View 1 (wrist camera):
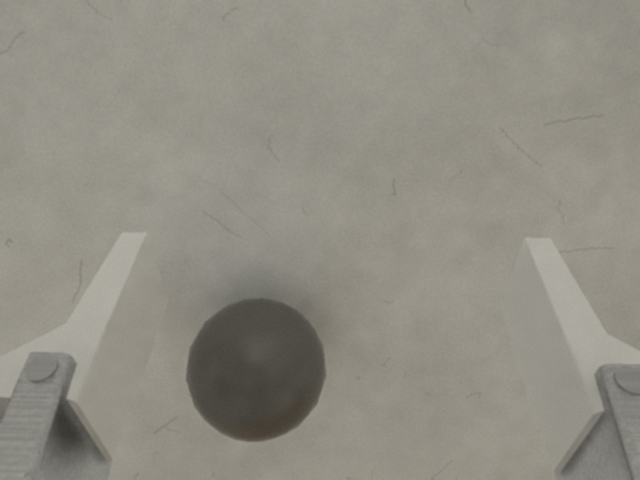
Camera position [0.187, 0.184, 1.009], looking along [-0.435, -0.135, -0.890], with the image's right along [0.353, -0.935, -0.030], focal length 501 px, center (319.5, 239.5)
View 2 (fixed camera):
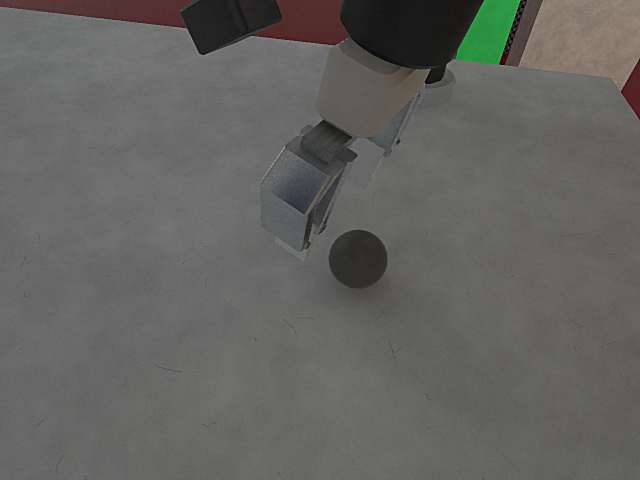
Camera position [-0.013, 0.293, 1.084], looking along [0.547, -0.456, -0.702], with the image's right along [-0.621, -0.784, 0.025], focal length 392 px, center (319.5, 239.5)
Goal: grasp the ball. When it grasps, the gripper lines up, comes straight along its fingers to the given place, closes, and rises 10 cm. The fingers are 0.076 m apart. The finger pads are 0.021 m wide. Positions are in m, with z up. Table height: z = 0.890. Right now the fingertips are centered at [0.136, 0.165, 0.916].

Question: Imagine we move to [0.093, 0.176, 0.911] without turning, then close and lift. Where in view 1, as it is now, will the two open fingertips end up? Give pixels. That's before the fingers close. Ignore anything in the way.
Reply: [87, 378] and [379, 385]

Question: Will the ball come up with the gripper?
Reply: Yes.

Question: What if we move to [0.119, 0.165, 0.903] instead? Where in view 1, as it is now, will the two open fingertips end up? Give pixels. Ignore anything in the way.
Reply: [160, 298] and [460, 303]

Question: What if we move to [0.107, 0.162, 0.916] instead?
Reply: [145, 367] and [460, 373]
